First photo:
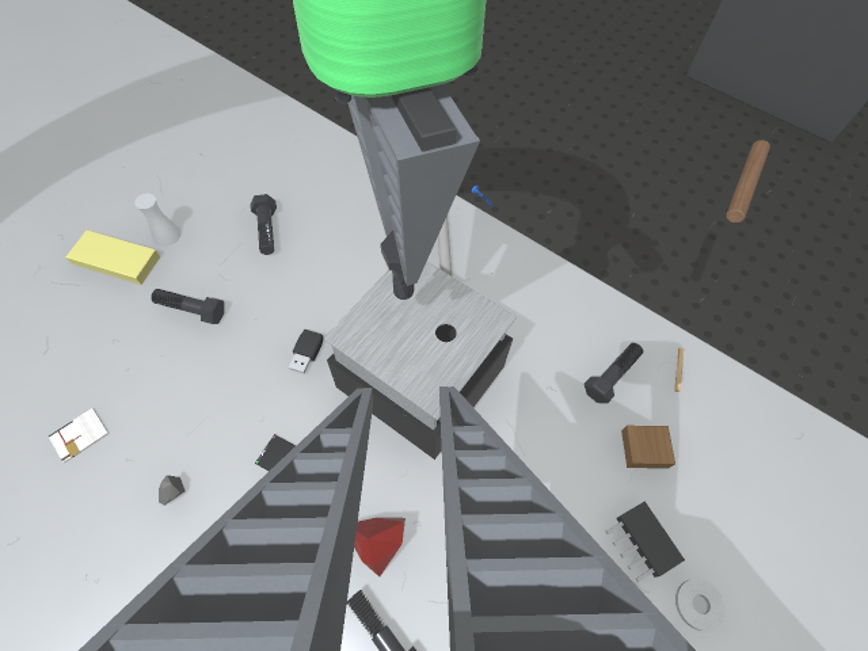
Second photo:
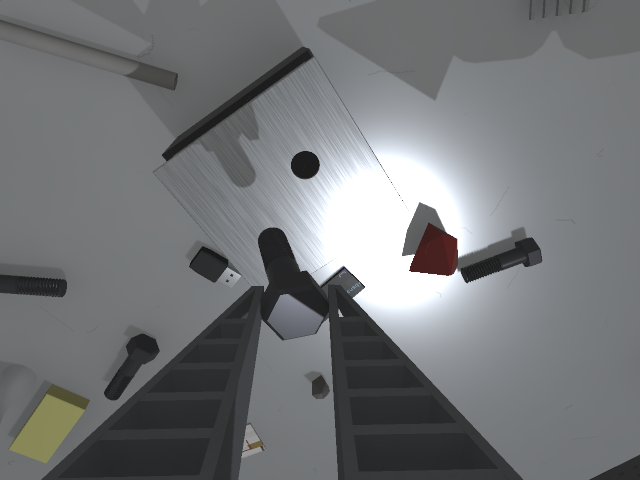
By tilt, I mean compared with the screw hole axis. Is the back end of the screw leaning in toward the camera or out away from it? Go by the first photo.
toward
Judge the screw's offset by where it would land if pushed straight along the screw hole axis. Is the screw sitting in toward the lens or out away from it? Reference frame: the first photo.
out
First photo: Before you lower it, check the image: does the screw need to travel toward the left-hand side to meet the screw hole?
No
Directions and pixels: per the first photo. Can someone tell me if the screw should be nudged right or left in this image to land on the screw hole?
It should be nudged right.
